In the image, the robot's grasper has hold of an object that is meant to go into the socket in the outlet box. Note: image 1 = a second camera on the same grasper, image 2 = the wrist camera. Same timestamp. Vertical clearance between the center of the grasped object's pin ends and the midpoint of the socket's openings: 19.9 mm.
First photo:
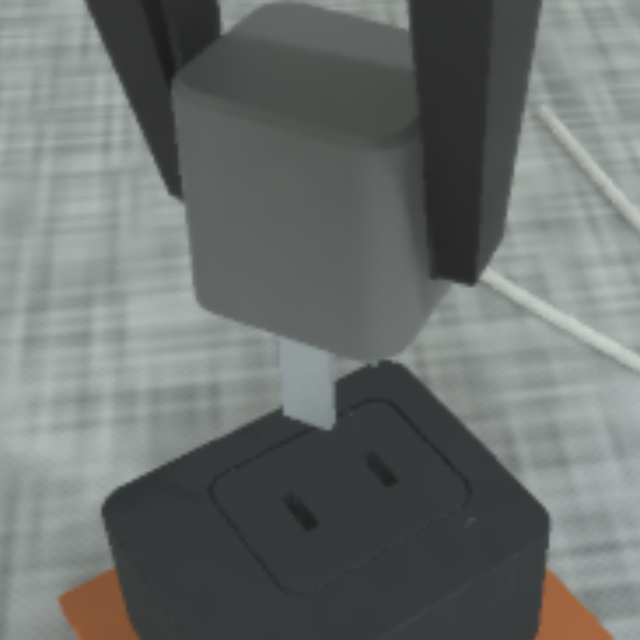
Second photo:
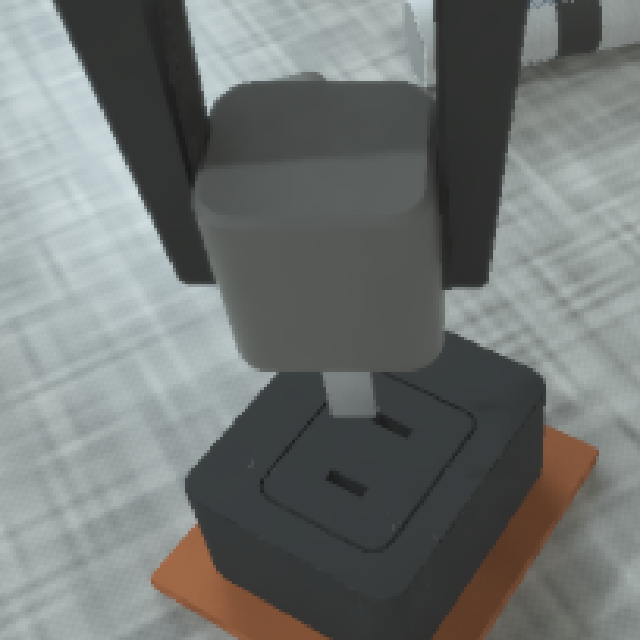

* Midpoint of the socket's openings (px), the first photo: (340,489)
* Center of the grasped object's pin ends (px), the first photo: (333,388)
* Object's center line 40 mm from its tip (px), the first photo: (327,113)
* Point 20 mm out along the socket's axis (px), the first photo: (334,387)
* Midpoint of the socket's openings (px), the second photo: (369,453)
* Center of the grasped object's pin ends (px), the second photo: (358,376)
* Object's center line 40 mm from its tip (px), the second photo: (323,181)
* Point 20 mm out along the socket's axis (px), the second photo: (357,376)
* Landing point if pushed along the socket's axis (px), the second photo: (370,453)
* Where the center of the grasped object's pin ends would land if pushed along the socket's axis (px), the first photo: (339,489)
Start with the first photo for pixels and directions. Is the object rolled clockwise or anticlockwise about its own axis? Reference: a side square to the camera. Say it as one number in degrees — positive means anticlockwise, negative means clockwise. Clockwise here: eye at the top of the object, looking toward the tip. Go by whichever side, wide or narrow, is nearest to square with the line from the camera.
-28
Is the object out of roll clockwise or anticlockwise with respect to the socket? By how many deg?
Anticlockwise, 30°
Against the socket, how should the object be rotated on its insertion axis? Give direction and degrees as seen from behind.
Clockwise 30°
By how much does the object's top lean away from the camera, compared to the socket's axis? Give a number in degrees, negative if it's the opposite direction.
+3
